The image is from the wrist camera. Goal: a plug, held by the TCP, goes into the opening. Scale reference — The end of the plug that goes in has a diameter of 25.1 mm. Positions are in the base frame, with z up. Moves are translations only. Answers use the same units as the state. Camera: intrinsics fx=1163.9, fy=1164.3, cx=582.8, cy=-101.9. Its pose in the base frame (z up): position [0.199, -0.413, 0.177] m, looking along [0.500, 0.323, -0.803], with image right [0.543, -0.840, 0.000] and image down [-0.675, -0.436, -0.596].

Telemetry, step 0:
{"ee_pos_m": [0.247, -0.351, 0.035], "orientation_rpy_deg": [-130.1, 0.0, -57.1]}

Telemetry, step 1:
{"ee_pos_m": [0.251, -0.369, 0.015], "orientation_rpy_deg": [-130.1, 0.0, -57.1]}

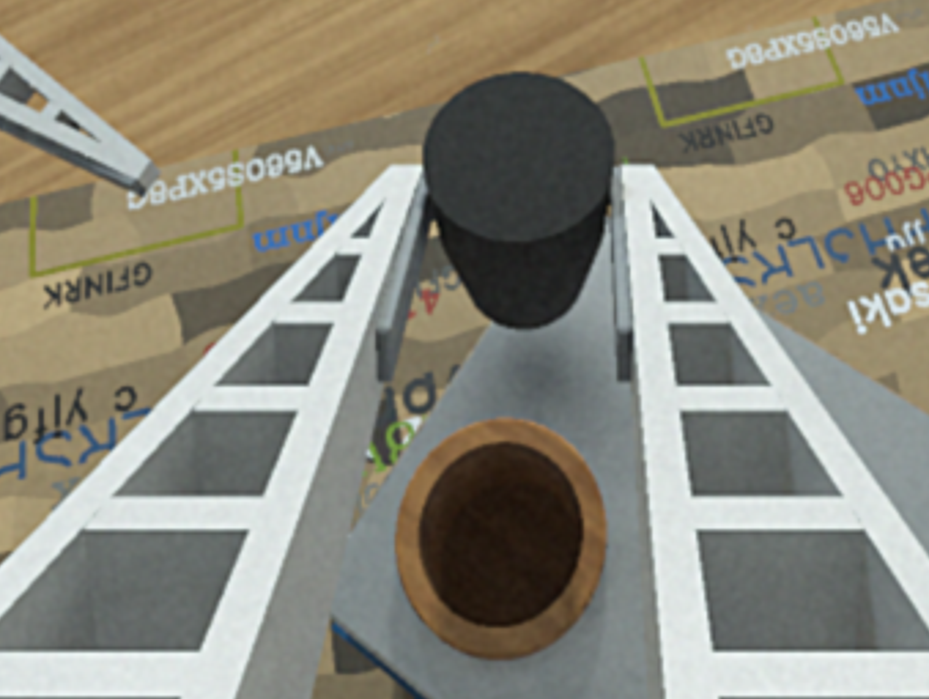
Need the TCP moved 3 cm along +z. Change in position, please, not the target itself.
[0.000, 0.000, 0.030]
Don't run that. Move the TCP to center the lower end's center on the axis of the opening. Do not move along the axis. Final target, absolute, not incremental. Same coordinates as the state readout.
[0.221, -0.384, 0.015]
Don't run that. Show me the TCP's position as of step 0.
[0.247, -0.351, 0.035]
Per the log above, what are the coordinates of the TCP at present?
[0.251, -0.369, 0.015]
